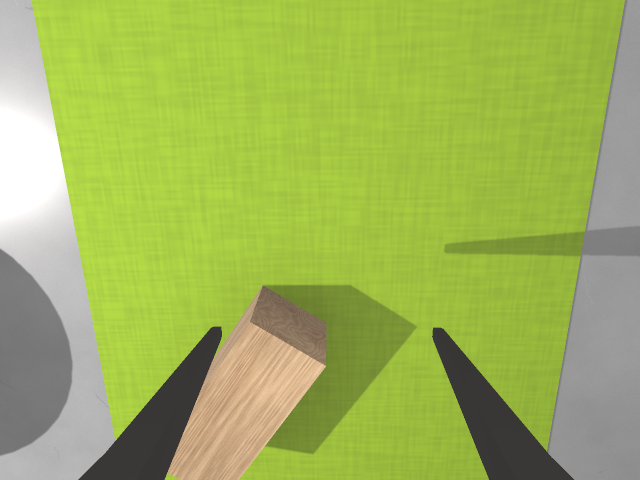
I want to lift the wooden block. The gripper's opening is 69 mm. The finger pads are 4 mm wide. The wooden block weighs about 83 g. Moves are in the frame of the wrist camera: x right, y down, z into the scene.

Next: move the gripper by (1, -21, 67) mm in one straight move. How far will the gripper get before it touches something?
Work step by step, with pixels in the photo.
Path of the gripper's tip: (326, 331) to (326, 258)
Height above the table: 76 mm to 6 mm
Nothing is in the way.
Answer: All the way

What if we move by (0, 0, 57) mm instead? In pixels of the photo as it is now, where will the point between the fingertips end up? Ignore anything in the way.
(324, 305)

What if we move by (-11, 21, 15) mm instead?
(295, 381)

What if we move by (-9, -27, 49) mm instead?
(304, 246)
